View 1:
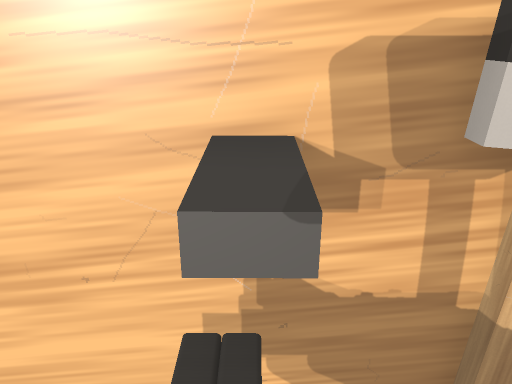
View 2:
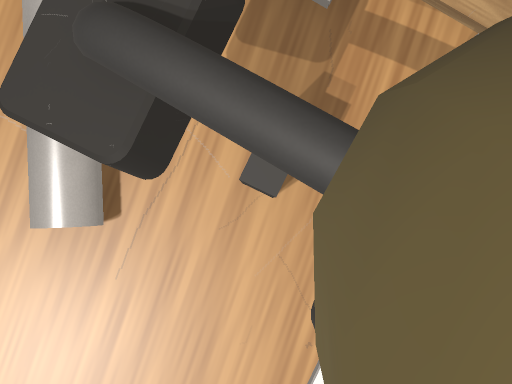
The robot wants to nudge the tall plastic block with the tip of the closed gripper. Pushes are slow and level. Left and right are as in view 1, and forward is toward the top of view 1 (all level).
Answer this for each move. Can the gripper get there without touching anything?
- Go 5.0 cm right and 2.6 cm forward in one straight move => Yes
